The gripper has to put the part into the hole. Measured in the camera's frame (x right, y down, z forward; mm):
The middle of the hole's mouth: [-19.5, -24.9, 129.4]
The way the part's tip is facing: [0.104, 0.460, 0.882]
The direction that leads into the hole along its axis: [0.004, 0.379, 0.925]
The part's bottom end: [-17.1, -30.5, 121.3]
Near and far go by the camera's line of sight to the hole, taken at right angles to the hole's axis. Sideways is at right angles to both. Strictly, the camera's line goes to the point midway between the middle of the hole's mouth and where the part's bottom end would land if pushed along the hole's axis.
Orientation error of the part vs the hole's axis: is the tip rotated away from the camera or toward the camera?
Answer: toward

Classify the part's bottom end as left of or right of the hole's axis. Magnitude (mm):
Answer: right, 2.9 mm

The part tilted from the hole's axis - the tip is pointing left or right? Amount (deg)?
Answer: right, 4 degrees

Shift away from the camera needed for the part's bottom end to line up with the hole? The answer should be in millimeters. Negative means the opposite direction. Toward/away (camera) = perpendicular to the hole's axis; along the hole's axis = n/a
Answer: -1.4
